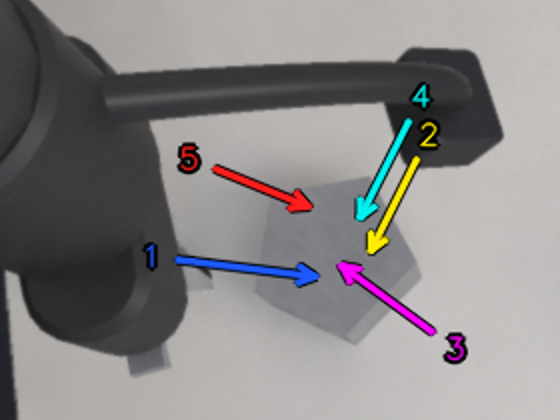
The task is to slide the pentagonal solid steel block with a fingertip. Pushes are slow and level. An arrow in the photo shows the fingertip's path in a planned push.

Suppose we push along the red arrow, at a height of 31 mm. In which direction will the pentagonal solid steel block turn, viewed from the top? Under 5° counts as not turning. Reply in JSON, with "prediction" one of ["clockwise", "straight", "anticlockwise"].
{"prediction": "clockwise"}
